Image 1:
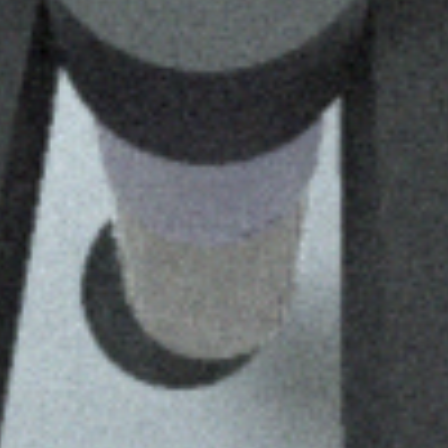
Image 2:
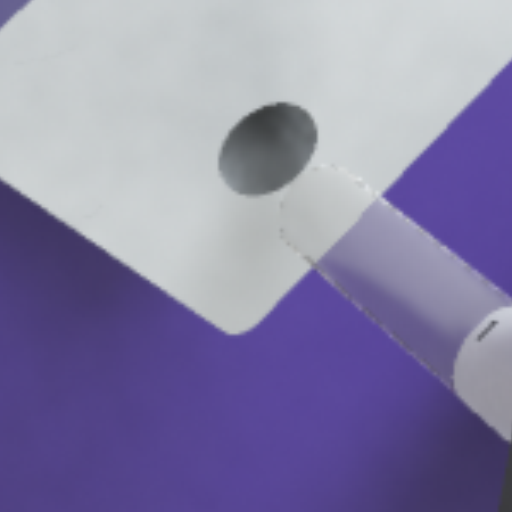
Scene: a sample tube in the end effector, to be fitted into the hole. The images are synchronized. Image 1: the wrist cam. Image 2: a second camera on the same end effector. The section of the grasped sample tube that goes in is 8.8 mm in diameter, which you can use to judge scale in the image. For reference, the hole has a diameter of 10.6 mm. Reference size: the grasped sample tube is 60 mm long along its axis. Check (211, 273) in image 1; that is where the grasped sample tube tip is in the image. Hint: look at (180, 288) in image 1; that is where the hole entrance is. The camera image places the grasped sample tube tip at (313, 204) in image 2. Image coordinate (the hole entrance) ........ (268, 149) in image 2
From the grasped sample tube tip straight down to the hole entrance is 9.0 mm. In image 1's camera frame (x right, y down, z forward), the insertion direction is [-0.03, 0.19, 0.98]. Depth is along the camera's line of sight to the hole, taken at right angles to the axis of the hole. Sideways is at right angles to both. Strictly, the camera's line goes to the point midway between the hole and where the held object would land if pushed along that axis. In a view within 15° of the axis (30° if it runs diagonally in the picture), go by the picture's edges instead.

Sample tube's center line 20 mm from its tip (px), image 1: (210, 187)
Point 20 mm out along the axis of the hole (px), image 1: (181, 269)
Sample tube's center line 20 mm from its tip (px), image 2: (431, 301)
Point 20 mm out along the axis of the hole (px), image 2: (354, 259)
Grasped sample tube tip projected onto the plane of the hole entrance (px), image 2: (277, 157)
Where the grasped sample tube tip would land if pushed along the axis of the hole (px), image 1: (209, 282)
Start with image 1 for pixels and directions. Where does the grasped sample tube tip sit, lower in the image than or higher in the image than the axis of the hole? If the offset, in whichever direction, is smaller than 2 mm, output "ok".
ok
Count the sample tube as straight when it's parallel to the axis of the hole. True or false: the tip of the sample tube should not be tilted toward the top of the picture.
False
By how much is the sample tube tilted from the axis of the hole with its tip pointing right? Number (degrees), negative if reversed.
1
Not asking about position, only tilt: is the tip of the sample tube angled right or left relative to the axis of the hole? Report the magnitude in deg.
1° right
